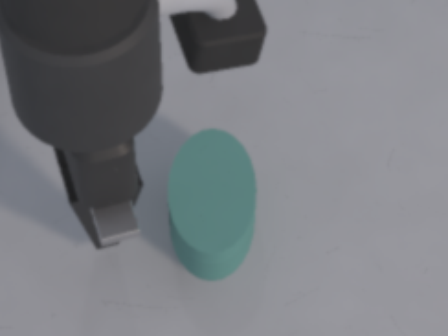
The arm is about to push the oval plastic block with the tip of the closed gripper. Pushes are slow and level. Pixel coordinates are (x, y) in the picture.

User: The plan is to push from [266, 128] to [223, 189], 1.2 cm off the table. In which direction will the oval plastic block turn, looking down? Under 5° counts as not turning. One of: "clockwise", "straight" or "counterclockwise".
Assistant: straight
